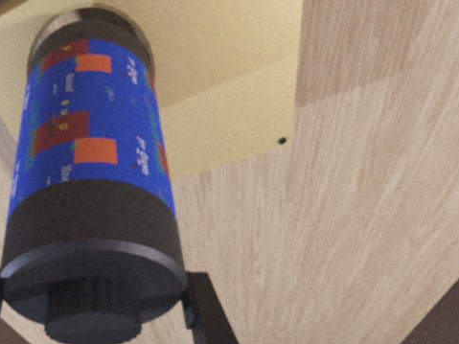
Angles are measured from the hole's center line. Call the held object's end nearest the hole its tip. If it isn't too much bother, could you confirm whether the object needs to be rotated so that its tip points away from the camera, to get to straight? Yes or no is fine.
Yes
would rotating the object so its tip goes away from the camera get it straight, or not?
yes
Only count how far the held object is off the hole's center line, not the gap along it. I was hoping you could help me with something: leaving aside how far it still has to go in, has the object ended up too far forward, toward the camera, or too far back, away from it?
forward
